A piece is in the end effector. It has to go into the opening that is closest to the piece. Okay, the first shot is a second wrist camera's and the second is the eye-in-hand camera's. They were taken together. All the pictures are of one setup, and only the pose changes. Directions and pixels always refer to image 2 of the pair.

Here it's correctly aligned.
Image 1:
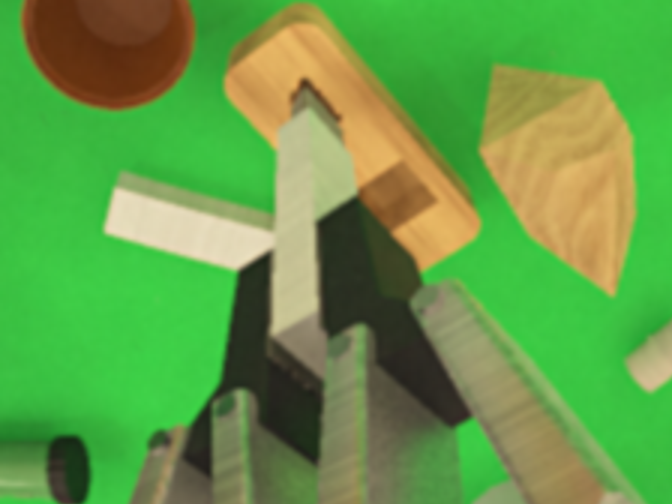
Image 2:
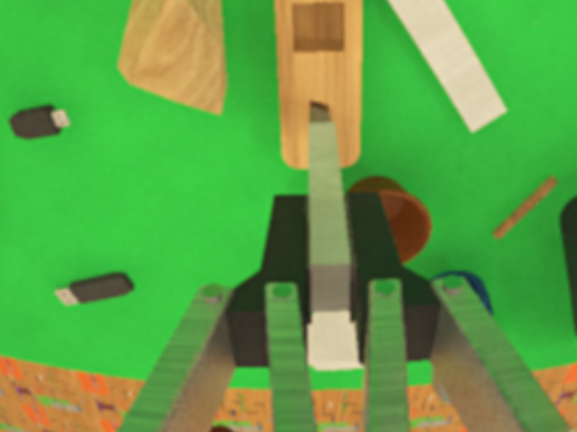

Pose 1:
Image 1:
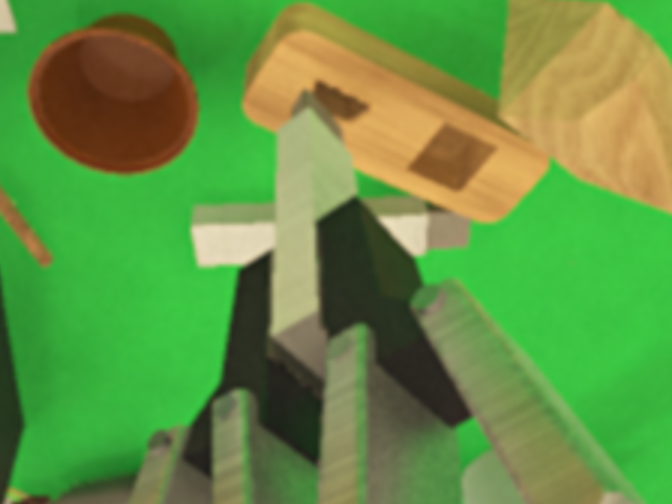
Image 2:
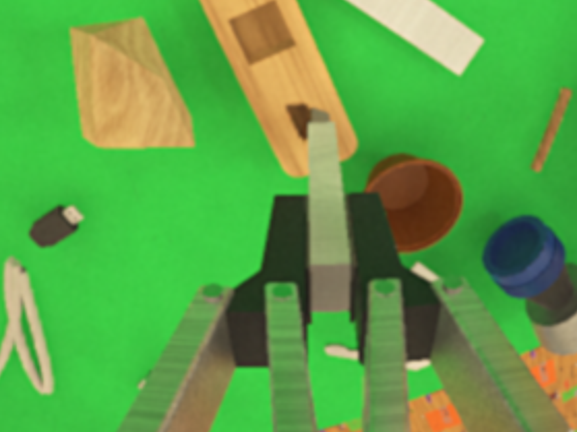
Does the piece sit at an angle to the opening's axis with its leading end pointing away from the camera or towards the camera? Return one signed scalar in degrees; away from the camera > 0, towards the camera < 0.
-5

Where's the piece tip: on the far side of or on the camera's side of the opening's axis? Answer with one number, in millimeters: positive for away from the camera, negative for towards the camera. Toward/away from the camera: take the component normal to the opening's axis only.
3.1

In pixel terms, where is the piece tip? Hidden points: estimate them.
[320, 125]

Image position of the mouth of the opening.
[303, 120]

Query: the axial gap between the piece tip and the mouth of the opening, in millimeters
1.2 mm
